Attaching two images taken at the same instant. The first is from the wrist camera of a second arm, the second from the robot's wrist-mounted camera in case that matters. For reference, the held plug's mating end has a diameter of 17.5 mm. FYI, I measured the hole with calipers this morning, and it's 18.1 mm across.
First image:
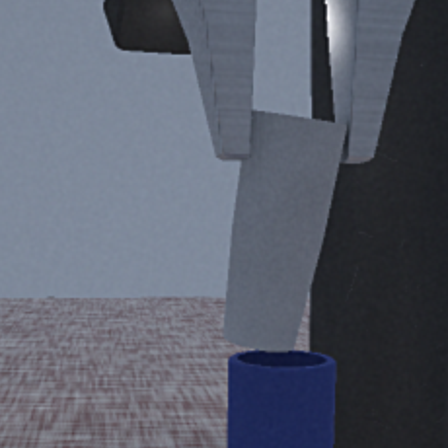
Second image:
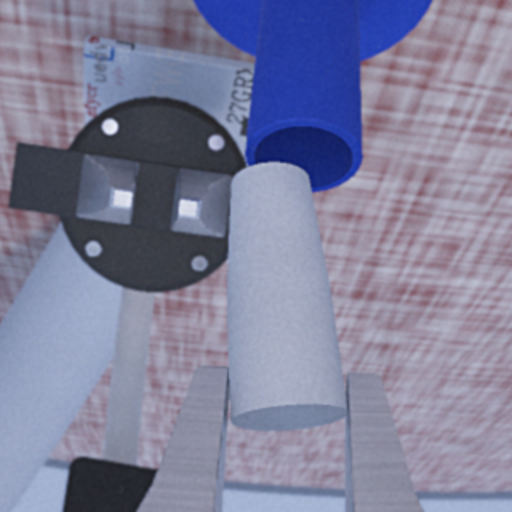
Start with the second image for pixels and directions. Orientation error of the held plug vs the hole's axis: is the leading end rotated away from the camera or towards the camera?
towards
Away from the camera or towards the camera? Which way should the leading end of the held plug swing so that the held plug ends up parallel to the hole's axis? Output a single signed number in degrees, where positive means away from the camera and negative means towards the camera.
7
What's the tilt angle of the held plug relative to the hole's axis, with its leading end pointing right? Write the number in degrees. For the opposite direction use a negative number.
-7
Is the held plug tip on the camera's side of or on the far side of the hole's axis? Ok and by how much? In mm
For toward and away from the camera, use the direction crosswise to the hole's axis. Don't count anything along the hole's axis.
2.5 mm to the far side
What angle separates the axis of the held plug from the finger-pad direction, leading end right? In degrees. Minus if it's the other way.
-7
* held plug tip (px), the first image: (258,341)
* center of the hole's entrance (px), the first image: (281,358)
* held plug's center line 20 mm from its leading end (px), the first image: (275,240)
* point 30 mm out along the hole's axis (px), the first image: (285,208)
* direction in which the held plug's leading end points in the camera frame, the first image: [-0.16, 0.97, 0.20]
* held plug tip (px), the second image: (270,183)
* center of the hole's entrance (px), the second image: (303,158)
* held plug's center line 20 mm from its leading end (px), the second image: (278,284)
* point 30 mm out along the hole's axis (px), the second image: (298,304)
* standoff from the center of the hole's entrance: 4.1 mm
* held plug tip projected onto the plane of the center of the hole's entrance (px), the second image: (271,165)
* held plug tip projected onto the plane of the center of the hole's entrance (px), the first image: (258,361)
